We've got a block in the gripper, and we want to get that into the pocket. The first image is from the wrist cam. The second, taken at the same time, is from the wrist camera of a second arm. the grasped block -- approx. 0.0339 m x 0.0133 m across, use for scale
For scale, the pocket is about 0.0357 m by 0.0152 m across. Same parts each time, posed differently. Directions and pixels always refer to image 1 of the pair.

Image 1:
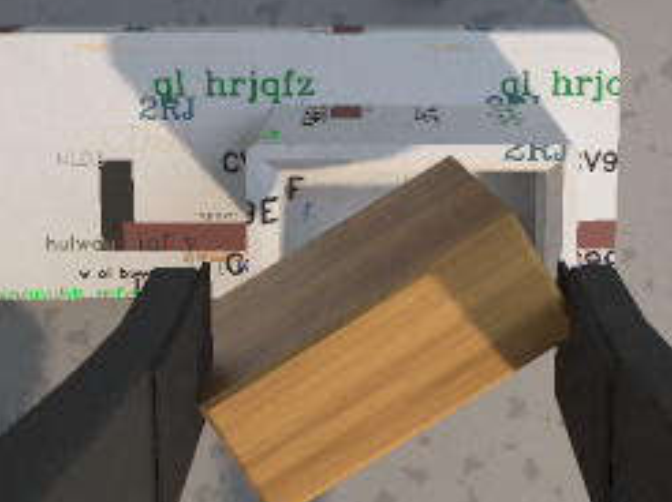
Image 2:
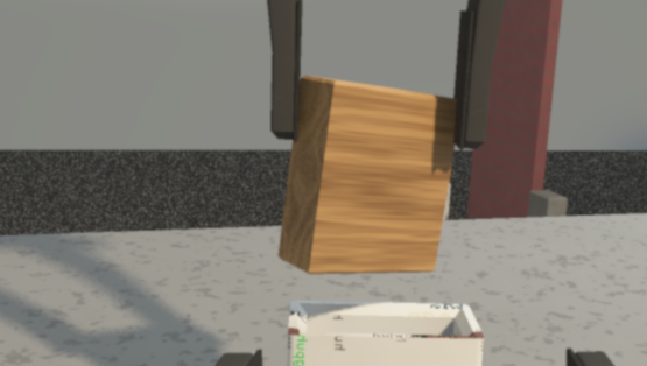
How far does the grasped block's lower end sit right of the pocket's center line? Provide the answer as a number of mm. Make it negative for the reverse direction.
-7
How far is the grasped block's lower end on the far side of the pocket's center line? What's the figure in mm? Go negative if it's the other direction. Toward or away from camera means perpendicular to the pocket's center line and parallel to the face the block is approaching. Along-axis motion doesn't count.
2
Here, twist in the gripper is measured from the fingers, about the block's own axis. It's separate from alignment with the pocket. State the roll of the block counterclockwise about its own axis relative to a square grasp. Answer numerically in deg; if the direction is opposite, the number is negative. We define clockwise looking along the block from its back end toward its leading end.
31.0
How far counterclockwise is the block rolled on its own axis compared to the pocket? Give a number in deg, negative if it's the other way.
30.8
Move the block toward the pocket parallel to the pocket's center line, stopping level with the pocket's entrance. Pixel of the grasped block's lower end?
[361, 243]
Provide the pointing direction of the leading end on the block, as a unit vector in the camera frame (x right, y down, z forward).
[-0.12, -0.10, 0.99]
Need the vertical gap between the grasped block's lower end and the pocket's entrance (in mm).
13 mm

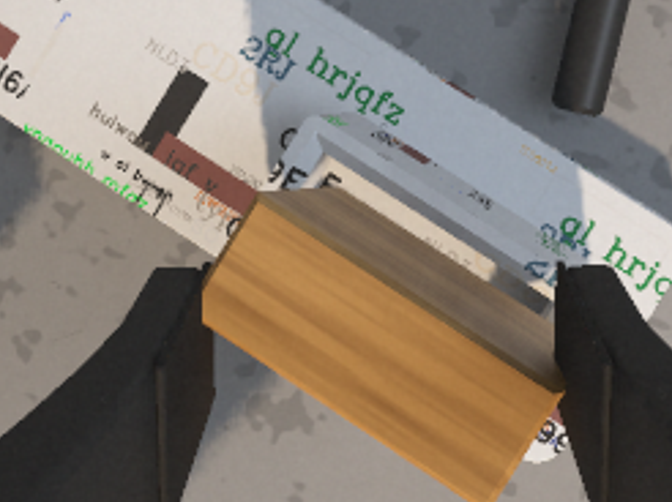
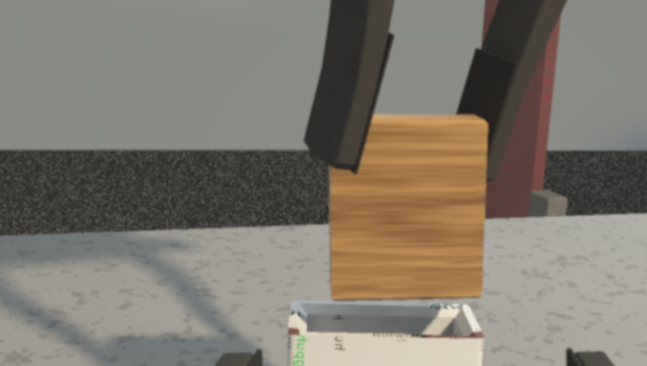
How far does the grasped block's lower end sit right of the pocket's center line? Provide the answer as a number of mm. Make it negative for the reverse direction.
3
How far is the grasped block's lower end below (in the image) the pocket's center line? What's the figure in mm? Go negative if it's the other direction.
3
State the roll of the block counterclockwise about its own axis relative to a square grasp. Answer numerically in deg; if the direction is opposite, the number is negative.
-32.3
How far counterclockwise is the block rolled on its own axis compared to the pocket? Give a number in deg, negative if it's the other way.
0.6
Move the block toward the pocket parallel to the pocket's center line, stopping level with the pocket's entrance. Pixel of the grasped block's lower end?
[432, 297]
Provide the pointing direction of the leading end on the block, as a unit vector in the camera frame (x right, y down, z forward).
[0.14, 0.05, 0.99]
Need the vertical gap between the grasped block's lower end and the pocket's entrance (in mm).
7 mm

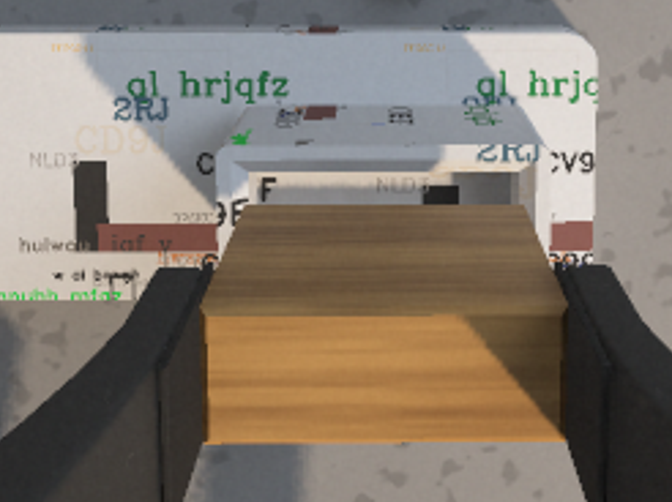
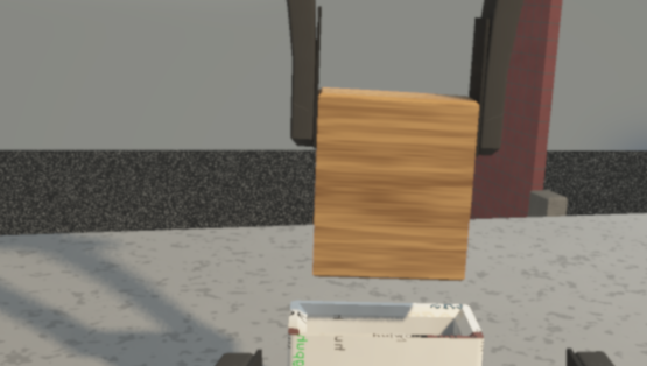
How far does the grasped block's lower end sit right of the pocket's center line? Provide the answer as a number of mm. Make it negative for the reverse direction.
0
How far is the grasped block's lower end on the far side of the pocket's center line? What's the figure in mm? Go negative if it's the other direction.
0
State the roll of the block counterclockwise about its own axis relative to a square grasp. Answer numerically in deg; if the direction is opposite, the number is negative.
0.0
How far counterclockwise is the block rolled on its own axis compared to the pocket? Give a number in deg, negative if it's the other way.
0.0
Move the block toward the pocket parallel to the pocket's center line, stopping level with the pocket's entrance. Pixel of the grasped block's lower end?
[384, 231]
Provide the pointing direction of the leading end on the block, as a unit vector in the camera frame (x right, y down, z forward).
[-0.02, -0.17, 0.99]
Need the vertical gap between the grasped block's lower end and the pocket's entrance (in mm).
12 mm
